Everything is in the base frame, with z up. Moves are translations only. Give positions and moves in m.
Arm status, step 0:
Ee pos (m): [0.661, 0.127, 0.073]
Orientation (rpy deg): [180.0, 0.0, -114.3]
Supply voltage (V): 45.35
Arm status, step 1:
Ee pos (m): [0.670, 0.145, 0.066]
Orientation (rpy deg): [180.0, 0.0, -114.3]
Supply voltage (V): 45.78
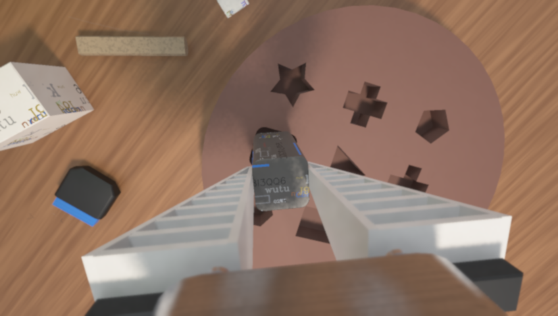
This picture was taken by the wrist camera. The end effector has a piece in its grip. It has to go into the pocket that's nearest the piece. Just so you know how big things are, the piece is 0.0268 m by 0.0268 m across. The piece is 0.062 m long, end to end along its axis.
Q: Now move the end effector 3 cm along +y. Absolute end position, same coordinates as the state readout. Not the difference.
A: [0.670, 0.175, 0.066]
